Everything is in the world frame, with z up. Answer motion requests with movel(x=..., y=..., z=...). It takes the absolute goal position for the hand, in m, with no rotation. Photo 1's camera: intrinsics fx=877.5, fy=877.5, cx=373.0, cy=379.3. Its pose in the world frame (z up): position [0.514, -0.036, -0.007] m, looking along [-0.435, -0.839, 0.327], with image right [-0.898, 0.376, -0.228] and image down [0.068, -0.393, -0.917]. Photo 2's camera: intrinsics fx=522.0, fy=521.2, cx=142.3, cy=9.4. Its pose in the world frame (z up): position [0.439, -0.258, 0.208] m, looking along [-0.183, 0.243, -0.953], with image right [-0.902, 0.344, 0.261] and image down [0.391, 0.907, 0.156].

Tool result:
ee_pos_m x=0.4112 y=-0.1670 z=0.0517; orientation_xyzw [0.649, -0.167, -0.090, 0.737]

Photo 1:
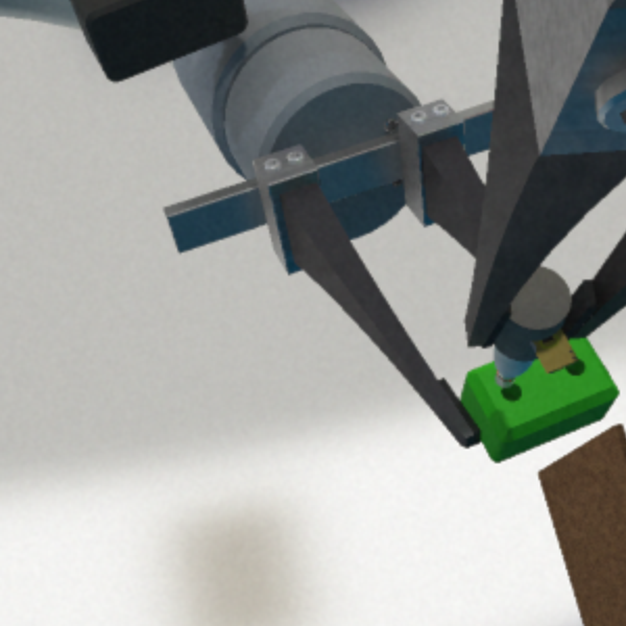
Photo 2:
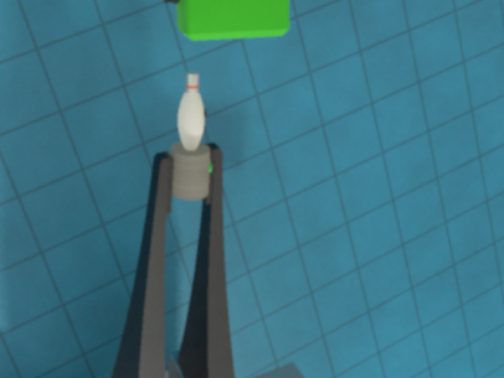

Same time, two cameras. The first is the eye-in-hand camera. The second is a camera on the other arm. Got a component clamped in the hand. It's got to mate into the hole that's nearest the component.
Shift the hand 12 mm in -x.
movel(x=0.3992, y=-0.1670, z=0.0517)

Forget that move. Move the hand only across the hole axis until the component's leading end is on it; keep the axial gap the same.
movel(x=0.4072, y=-0.1657, z=0.0531)
